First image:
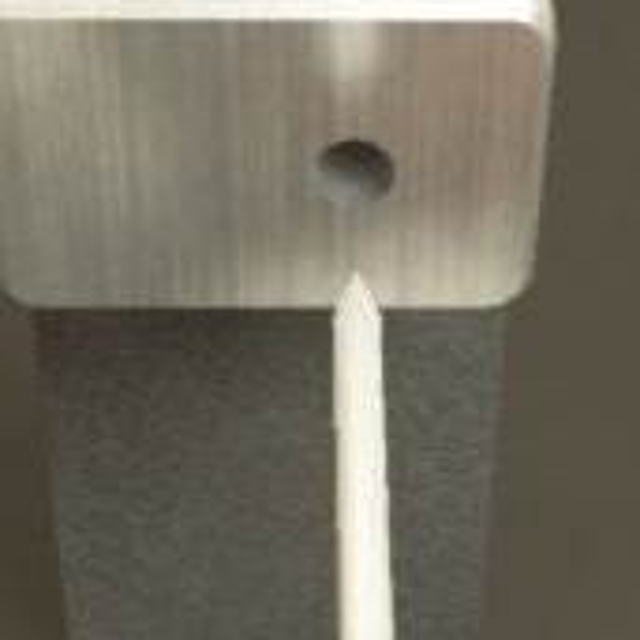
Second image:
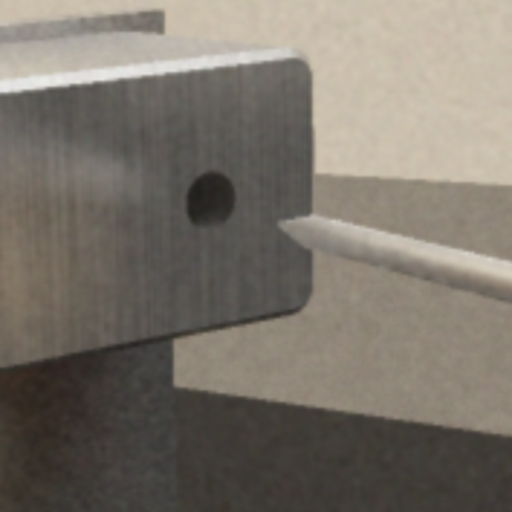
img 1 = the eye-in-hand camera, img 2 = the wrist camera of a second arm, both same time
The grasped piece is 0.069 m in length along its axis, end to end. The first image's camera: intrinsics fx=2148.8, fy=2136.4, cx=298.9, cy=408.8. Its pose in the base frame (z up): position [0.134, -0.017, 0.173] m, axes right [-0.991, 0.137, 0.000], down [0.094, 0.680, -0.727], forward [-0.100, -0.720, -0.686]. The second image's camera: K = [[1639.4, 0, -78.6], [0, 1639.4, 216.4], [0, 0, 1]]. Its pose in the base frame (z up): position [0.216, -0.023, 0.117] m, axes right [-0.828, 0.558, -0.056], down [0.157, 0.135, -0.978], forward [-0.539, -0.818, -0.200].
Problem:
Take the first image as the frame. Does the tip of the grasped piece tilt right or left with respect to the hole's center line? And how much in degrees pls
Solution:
0°
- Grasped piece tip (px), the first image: [355, 275]
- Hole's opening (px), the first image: [354, 173]
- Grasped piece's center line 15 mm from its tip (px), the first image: [360, 441]
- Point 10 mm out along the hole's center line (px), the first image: [357, 269]
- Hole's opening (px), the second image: [210, 200]
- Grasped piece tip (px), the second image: [279, 224]
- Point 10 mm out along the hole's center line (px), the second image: [280, 218]
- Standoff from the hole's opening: 10.0 mm
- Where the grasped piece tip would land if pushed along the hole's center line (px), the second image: [209, 206]
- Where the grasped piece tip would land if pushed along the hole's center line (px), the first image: [352, 179]

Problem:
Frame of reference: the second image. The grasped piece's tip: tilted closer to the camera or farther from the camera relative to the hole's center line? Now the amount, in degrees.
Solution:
0°
